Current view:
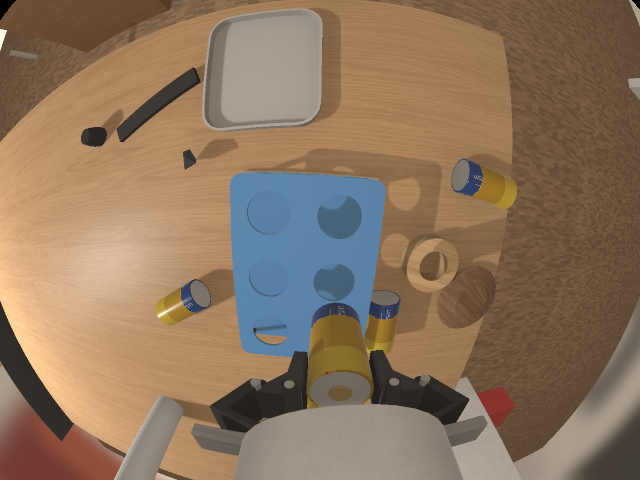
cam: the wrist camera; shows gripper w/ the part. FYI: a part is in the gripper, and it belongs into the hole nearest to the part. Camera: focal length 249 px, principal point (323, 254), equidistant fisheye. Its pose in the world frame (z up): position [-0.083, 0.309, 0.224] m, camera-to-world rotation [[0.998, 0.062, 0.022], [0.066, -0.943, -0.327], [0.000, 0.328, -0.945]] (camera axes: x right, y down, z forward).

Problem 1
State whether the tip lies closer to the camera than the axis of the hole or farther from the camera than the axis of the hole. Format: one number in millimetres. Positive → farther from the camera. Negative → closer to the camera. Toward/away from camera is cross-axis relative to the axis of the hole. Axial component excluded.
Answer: +9.6

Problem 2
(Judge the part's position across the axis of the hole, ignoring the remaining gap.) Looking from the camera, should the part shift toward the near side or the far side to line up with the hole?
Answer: Near side

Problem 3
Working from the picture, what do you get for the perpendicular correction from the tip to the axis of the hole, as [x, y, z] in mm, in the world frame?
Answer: [0.0, 9.7, 0.0]

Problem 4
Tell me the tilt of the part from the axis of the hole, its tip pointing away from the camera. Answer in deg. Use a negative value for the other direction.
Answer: 0.0

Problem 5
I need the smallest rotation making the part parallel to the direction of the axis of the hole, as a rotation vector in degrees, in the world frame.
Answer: [0, 0, 0]

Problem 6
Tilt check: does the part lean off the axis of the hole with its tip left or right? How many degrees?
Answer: 0.0 degrees

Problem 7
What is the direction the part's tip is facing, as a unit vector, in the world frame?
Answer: [0.00, 0.00, -1.00]

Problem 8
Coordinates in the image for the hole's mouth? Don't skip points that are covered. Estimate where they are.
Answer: (334, 283)

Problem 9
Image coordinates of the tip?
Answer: (335, 323)

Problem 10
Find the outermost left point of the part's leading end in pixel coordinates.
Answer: (311, 324)

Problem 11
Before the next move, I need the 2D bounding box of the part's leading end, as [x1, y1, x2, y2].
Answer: [311, 302, 359, 341]

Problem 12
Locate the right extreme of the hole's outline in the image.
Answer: (355, 281)

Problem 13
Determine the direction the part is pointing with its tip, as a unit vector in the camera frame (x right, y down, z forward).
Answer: [0.00, -0.33, 0.94]

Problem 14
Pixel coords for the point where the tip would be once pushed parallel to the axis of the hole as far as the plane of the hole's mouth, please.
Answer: (333, 293)

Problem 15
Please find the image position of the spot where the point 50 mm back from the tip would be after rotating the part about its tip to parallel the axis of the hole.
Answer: (339, 376)
